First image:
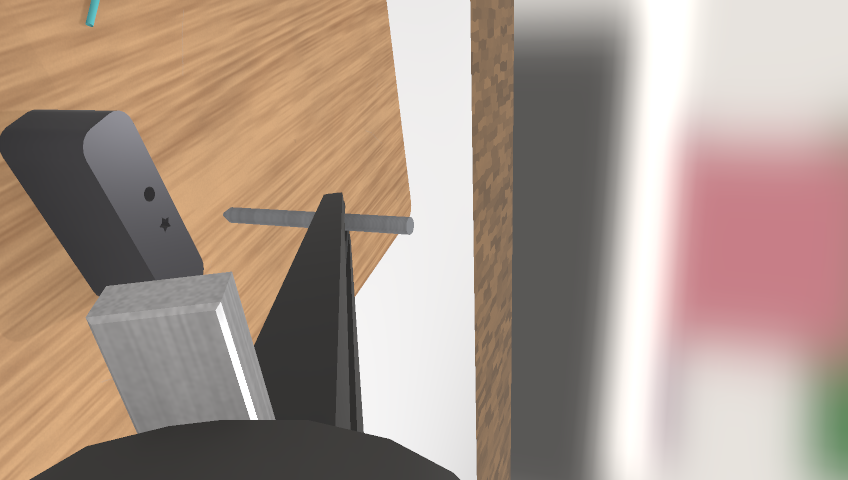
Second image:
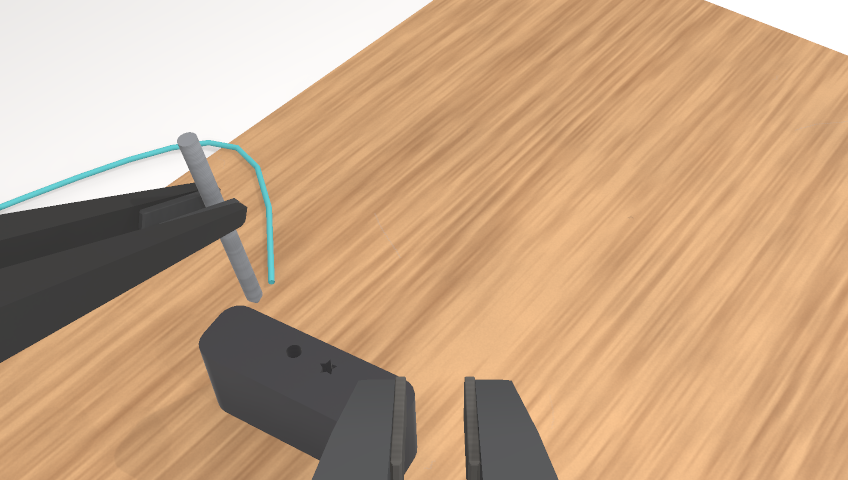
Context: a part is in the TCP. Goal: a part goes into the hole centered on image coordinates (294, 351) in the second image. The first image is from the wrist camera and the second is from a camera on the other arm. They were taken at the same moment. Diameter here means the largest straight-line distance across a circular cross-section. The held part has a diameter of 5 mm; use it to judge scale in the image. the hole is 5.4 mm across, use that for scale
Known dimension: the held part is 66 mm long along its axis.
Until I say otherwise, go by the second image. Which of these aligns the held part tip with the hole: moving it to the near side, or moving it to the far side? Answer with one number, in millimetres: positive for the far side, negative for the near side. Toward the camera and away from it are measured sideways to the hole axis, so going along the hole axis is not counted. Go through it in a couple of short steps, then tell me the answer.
The second image: tip at (256, 301), hole at (294, 351)
The first image: tip at (224, 214), hole at (149, 194)
Let g be the gap along the axis, d the offset away from the second image's camera, and s the offset to the right in the second image
s ≈ -7.7 mm
In the second image it looks 17.1 mm out along the axis: 0.59 g + 0.81 d + 0.02 s = 17.1
In the first image it looks 5.0 mm across the axis (down is positive): -1.0 d + 0.09 s = 5.0
Solving: g = 37.1 mm, d = -5.7 mm
Answer: +5.7
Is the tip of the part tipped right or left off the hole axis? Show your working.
Tip at (256, 301)
50 mm back along its center line: (207, 185)
If it were straight, that would be at (226, 181)
The difference has a component of 20.4 px left
At about 3.98 px/mm, that's 20.4 / 3.98 = 5.1 mm
Its rear end leans asin(5.1 / 50) = 6° that way, so its tip points right
Answer: right
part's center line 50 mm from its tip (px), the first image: (359, 222)
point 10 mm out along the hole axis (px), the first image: (173, 195)
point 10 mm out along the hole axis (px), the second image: (290, 333)
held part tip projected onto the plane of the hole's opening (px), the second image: (274, 370)
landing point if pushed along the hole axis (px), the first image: (131, 207)
